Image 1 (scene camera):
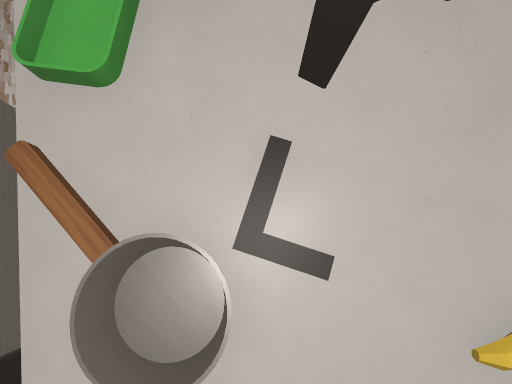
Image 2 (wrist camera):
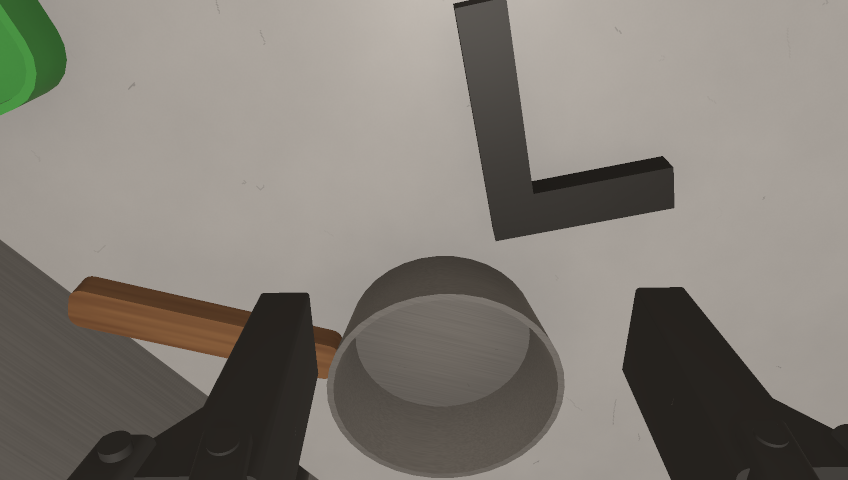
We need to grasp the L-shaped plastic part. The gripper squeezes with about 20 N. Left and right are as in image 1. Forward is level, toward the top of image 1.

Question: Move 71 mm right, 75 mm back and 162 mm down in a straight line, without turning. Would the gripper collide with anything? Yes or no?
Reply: No
